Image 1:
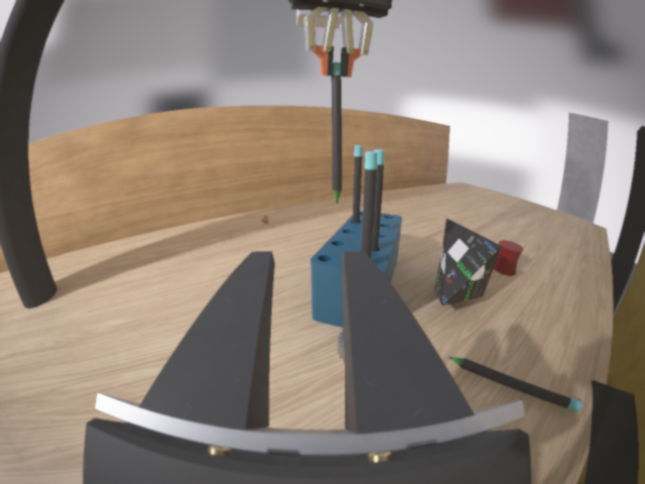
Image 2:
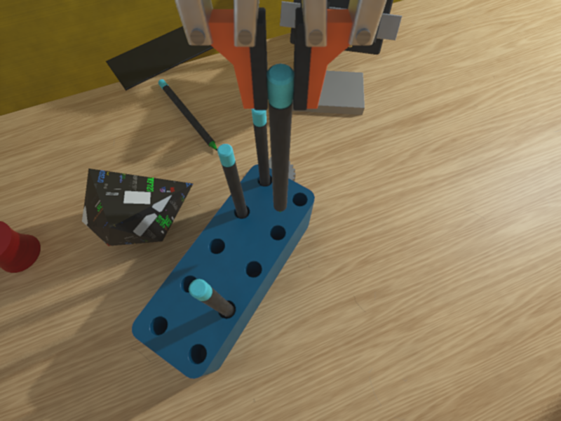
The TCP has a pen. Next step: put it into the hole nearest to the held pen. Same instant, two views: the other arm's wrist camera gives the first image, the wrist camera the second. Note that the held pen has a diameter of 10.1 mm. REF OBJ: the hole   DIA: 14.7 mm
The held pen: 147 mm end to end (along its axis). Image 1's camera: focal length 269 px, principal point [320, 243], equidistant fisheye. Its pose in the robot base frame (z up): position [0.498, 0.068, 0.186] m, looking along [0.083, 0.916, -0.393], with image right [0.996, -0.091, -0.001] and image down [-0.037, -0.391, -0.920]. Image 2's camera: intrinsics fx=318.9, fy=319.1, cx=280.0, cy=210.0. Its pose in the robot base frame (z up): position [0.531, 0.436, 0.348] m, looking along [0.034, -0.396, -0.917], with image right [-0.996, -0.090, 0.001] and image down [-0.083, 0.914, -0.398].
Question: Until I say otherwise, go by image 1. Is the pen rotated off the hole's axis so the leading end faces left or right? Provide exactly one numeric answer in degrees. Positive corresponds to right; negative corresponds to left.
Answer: 0.8

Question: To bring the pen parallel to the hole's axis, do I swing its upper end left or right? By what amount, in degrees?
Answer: right, 0.8 degrees

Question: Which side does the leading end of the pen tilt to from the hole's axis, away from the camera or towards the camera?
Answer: towards

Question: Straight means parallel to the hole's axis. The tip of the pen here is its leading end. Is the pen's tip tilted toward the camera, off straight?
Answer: Yes.

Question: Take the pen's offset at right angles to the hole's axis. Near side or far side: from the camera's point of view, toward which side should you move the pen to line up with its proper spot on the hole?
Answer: Far side

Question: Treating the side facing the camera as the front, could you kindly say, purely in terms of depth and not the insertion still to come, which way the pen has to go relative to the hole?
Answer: Toward the back
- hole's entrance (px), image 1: [337, 243]
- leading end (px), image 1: [337, 203]
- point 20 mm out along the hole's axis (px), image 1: [338, 226]
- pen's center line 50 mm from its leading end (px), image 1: [337, 155]
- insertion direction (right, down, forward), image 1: [0.00, 0.92, 0.39]
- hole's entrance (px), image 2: [277, 232]
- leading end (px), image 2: [280, 211]
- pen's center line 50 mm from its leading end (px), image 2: [280, 185]
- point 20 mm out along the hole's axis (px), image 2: [277, 225]
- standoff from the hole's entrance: 45.3 mm
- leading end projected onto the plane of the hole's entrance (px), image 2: [280, 231]
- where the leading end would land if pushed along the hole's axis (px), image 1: [336, 243]

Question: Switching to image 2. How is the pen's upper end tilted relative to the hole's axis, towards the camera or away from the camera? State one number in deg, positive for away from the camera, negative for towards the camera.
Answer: -3.2

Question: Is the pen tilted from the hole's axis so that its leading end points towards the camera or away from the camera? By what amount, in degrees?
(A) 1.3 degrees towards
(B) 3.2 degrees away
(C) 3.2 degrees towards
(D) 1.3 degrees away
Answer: B
